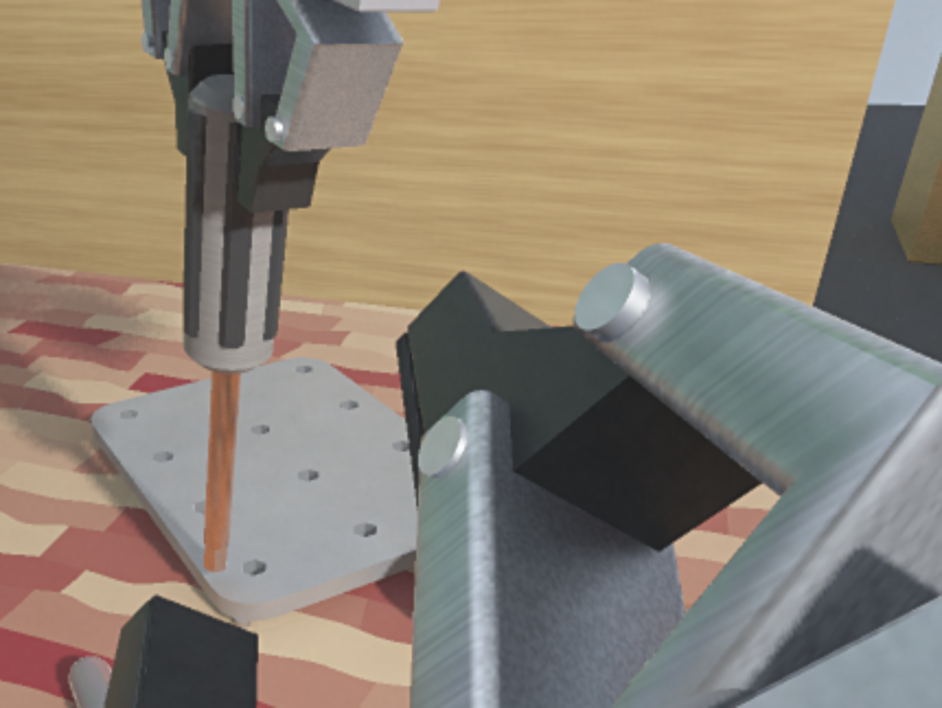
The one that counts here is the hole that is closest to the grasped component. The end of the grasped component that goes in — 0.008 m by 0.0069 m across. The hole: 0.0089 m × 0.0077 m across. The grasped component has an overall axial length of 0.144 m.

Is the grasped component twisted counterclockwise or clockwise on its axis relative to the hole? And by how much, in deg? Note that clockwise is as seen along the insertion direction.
Hard to tell from this view: probably between 6 degrees clockwise and 28 degrees counterclockwise. I'd look again from closer, or from another side.
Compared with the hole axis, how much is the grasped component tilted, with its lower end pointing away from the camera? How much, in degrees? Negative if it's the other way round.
6
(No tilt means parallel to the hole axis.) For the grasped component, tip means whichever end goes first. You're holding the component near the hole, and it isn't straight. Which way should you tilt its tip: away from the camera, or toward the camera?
toward
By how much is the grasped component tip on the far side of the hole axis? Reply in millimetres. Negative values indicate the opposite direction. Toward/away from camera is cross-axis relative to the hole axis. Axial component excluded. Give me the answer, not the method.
-3.2
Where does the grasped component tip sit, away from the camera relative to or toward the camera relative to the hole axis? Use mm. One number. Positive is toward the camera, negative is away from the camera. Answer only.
3.2
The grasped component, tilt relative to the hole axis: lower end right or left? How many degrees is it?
Left, 7 degrees
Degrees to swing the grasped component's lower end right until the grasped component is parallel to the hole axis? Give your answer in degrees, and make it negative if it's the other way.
7
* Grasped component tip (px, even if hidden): (215,565)
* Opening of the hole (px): (253,567)
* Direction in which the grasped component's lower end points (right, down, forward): [-0.10, 0.80, 0.60]
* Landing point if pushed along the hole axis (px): (216,577)
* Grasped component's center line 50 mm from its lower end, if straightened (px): (201,426)
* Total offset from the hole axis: 12.7 mm
